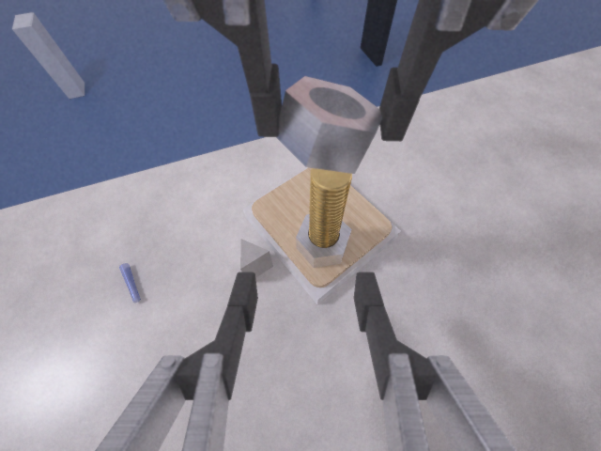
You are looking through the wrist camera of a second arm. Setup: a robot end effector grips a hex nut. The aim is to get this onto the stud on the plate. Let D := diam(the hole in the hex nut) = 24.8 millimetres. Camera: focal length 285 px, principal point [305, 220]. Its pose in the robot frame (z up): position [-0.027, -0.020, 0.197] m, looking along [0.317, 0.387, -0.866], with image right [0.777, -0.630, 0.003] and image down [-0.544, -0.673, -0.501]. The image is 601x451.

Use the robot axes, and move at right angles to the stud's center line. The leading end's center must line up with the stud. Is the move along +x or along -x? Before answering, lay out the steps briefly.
Move right ≈ 6.3 mm, along [0.70, -0.71, 0.00]
Move to the far side ≈ 7.8 mm, along [0.71, 0.70, 0.00]
x: 6.3 × 0.7 + 7.8 × 0.71 = 9.9 mm
Answer: +x

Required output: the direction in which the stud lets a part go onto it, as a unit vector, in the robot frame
[0.00, 0.00, -1.00]

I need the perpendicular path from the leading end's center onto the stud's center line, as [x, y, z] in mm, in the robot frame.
[9.9, 1.0, 0.0]

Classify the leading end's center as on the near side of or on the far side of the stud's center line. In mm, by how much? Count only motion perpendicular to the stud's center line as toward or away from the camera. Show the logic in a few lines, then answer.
Leading end at [321, 144], stud at [331, 172]
Gap along the axis ≈ 28.1 mm
Pushed straight on, it lands at [319, 182]
Its miss has a component of 11.1 px to the near side
Scale that way ≈ 1.43 px/mm
Offset = 11.1 / 1.43 = 7.8 mm
Answer: 7.8 mm to the near side

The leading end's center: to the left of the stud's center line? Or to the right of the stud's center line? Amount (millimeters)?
6.3 mm left

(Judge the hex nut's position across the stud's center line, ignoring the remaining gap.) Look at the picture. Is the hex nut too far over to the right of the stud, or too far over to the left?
left

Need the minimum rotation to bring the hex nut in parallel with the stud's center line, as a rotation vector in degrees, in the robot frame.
[0, -21, 0]

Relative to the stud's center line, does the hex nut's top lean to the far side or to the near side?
Far side

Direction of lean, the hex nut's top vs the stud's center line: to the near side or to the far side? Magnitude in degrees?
15° to the far side
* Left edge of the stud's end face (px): [312, 170]
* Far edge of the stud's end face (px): [332, 157]
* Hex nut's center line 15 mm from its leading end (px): [333, 114]
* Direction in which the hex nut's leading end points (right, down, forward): [-0.28, 0.66, 0.70]
